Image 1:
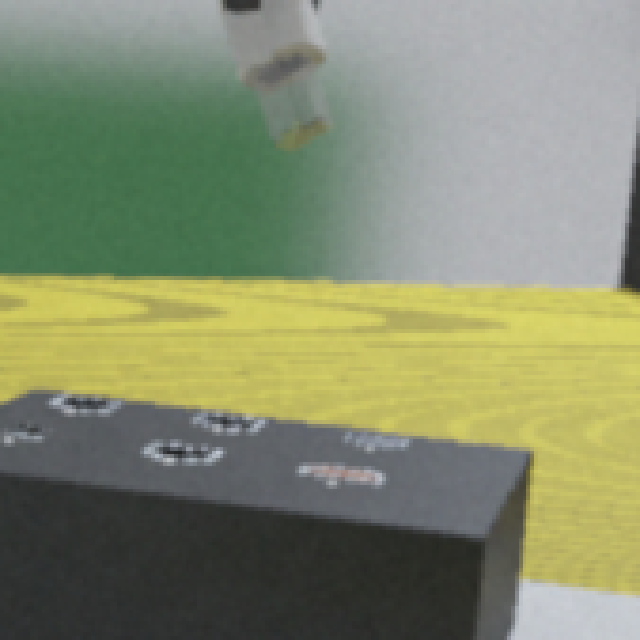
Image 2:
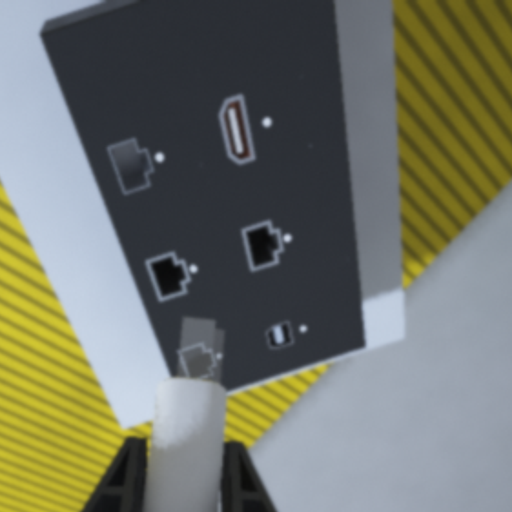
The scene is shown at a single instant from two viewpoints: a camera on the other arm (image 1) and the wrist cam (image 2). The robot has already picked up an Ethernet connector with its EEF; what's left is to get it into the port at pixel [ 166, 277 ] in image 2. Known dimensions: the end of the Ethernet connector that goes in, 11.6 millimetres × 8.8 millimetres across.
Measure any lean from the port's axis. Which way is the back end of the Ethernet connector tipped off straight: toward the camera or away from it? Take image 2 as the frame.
The back end is tipped away from the camera.
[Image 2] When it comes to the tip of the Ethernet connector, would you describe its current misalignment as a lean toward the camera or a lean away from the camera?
Toward
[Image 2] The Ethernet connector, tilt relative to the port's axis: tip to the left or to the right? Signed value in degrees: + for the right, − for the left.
20.1
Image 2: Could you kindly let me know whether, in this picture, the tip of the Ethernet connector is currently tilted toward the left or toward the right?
The tip is tilted toward the right.
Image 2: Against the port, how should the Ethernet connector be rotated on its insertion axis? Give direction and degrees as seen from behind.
Anticlockwise 17.6°
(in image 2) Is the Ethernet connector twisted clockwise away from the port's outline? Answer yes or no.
Yes
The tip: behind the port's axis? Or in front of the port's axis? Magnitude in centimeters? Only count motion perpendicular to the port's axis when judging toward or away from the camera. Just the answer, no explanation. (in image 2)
1.46 cm in front
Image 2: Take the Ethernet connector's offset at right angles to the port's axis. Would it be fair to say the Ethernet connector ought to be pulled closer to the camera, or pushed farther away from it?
pushed
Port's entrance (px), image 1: (229, 421)
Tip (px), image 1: (303, 136)
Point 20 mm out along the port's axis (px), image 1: (232, 331)
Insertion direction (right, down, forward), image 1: [-0.08, 0.94, 0.32]
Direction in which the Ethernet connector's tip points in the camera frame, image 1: [0.28, 0.95, -0.13]
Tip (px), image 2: (198, 332)
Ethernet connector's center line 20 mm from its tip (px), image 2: (189, 418)
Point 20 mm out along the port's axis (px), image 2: (175, 306)
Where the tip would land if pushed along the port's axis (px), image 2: (163, 229)
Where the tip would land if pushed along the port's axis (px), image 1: (287, 433)
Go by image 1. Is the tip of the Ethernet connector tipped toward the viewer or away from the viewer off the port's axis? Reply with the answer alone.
Toward
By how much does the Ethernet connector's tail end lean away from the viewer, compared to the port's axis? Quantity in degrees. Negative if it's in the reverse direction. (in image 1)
28.7
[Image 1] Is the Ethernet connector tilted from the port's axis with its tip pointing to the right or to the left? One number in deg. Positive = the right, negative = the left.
18.1
